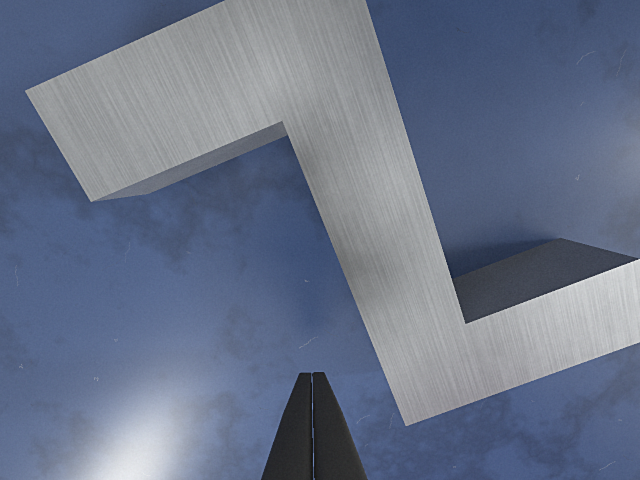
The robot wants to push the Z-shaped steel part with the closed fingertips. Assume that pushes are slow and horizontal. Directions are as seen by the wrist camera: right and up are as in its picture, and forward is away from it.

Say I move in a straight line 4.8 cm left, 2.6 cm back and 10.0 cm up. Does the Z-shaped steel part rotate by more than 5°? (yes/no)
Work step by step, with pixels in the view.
The push goes from [312, 385] to [108, 21].
In the view, it goes mostly up.
The center of mass is at [371, 223]. Projected to the push's height, it's at [376, 227].
The push's line passes left of the center of mass.
Pushing up, left of the center of mass, turns it clockwise.
Answer: yes
